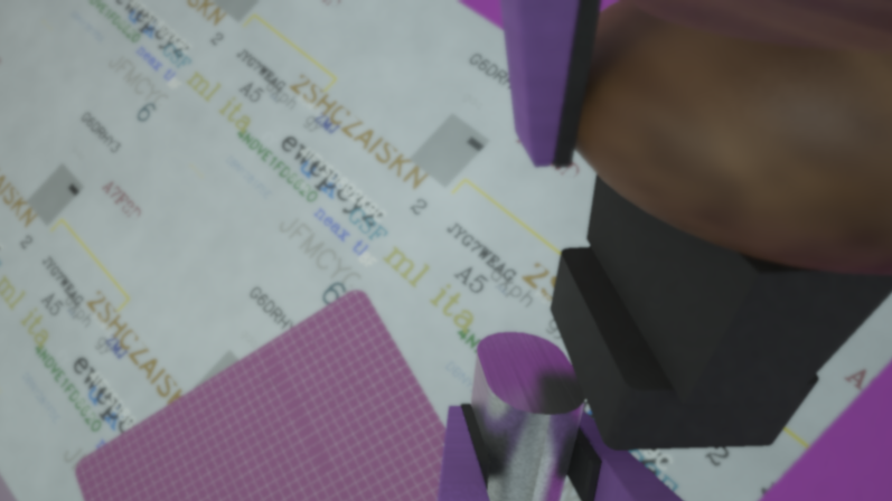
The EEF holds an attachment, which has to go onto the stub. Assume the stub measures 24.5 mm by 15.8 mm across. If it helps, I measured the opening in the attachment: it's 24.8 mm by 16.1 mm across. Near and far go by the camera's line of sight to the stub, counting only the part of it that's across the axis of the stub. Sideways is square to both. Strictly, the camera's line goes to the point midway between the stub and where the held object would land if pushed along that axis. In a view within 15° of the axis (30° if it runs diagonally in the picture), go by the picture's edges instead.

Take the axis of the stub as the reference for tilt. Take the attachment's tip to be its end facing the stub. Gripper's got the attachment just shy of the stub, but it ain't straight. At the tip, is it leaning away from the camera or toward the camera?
Away

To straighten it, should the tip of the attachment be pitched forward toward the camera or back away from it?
The tip should be pitched forward toward the camera.

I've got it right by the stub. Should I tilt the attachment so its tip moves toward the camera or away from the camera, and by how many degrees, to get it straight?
Tip toward the camera, 12°

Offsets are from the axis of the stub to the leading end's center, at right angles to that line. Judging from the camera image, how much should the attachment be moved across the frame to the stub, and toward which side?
17.0 mm toward the left
